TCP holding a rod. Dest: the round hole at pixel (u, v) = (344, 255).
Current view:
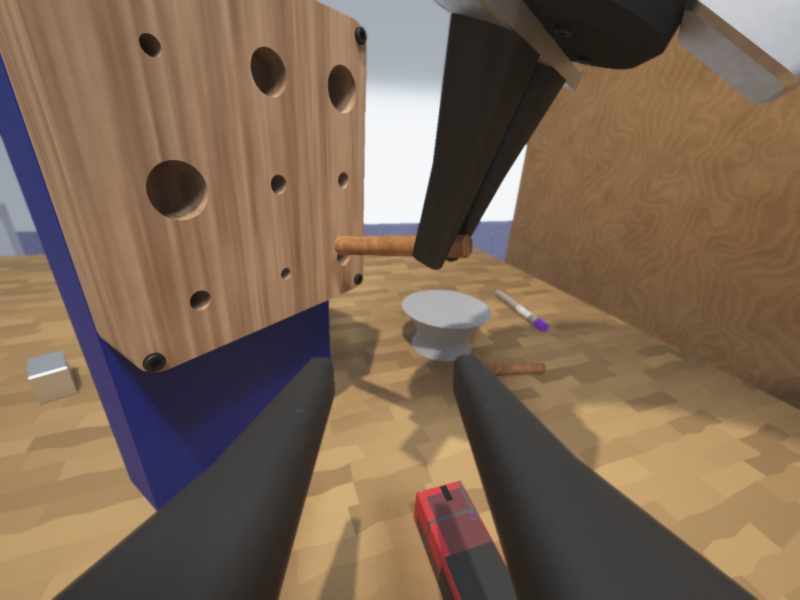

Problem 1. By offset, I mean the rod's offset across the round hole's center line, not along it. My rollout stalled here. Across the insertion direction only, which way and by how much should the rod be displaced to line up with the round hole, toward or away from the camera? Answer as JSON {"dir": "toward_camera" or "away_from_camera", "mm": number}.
{"dir": "away_from_camera", "mm": 13.8}
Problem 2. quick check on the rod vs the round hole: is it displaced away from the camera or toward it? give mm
toward the camera, 13.8 mm
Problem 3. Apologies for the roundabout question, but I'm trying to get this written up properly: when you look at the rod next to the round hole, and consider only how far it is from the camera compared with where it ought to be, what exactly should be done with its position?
Move it farther from the camera
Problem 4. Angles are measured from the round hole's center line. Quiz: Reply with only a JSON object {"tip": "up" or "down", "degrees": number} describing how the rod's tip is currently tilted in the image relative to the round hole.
{"tip": "down", "degrees": 10.4}
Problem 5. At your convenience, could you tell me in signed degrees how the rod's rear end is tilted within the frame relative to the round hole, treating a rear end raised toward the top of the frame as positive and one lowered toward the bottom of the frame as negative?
+10.4°
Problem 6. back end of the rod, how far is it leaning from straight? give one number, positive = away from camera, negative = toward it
-3.8°
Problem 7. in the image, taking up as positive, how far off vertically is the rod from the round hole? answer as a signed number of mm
+4.6 mm
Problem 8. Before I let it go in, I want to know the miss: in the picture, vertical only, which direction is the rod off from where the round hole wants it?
Up
